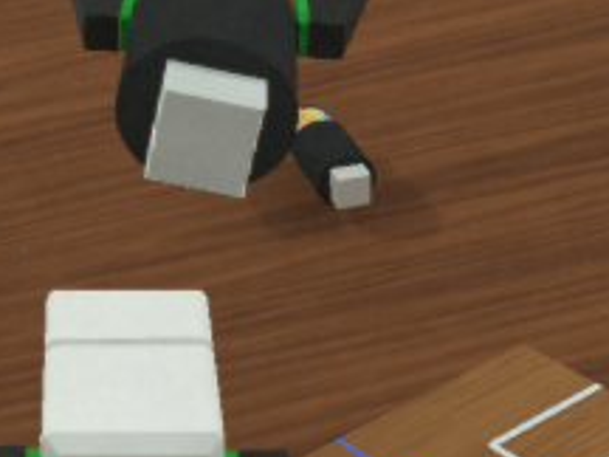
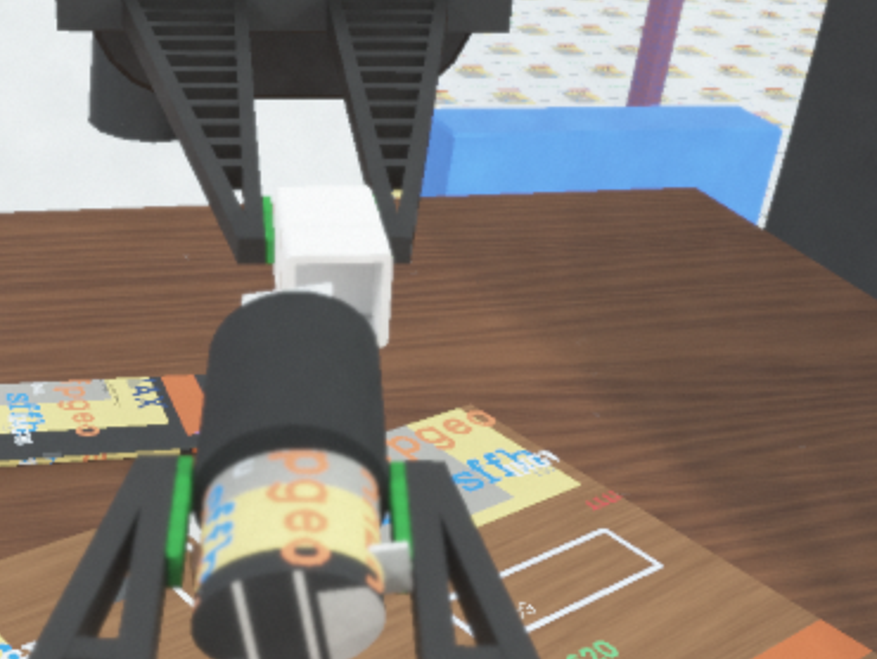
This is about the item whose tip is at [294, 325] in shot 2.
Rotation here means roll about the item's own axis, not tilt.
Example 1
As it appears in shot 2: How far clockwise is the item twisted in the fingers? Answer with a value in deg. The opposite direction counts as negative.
-10

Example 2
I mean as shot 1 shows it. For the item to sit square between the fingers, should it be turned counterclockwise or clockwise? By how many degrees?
10° counterclockwise

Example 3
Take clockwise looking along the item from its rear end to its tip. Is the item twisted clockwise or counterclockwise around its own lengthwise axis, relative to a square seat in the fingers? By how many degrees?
10° counterclockwise
